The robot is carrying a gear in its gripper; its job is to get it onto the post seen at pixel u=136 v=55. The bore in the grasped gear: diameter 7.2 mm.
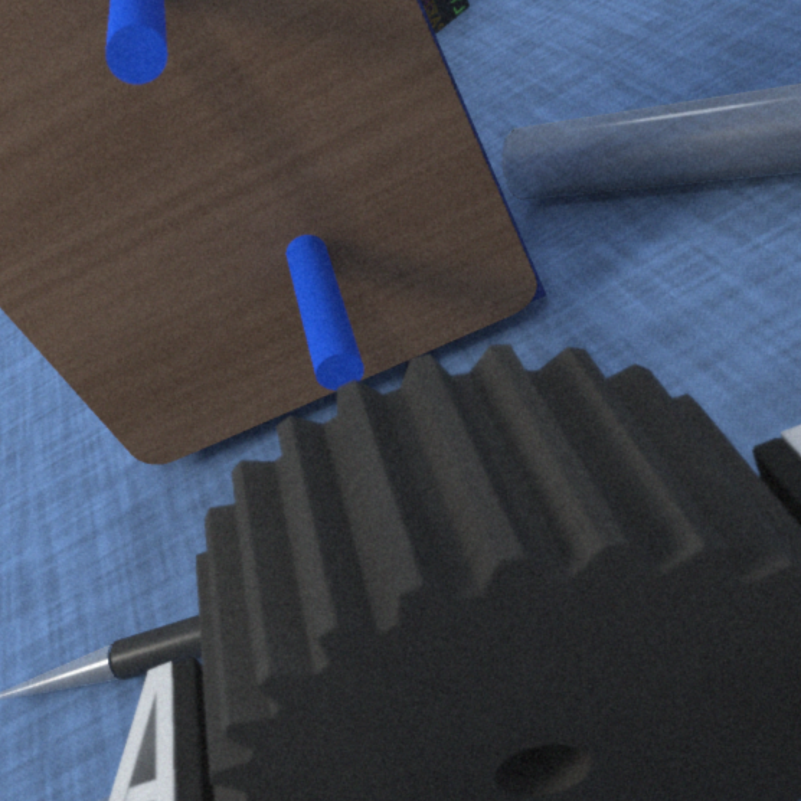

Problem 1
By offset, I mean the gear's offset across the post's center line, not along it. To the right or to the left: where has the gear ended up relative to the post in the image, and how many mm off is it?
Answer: To the right, 20.7 mm
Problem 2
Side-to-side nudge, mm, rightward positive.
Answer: -20.7 mm
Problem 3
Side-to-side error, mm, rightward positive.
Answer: 20.7 mm
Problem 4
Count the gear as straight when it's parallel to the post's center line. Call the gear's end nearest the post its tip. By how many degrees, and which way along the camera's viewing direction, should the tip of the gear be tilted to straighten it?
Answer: 3° toward the camera
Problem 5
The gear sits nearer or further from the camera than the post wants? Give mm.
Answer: Further, 39.9 mm.
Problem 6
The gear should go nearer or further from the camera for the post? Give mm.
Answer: Nearer, 39.9 mm.
